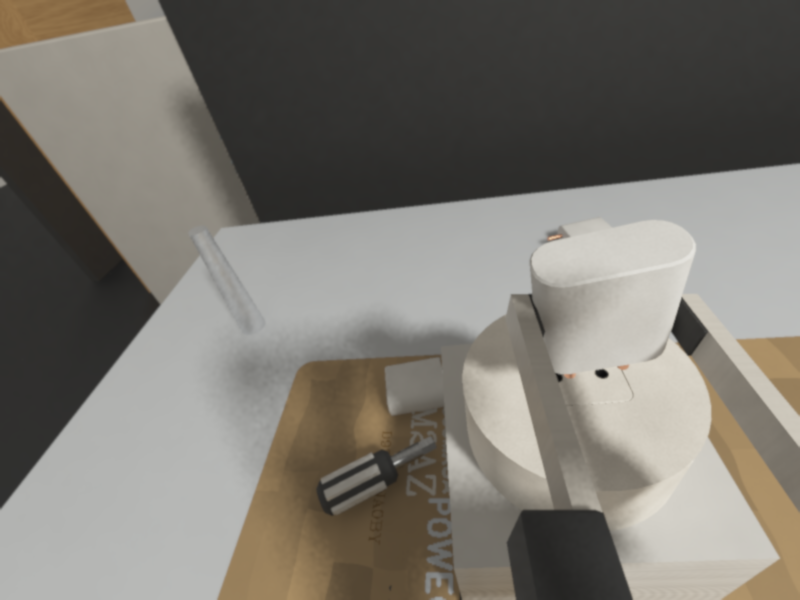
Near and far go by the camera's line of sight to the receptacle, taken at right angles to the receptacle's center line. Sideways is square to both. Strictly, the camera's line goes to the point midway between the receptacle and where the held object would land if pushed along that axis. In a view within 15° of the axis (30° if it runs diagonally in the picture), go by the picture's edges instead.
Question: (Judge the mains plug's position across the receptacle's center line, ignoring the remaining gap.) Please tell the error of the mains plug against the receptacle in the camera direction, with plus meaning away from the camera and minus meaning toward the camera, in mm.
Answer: -10.5 mm
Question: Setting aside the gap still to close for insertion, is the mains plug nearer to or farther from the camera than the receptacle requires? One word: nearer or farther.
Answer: nearer
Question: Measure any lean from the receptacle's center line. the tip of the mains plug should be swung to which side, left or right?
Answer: left
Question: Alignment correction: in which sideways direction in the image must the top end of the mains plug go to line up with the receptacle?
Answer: Right
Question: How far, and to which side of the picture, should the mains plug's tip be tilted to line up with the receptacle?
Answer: 4° to the left
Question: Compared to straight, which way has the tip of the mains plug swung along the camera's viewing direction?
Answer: Away from the camera
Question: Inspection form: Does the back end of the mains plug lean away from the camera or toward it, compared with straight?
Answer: The back end leans 8° toward the camera.
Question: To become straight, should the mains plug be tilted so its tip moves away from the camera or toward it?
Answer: It should be tilted so its tip moves toward the camera.
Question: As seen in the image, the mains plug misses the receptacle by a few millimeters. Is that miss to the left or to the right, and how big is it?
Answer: To the right, 5.6 mm
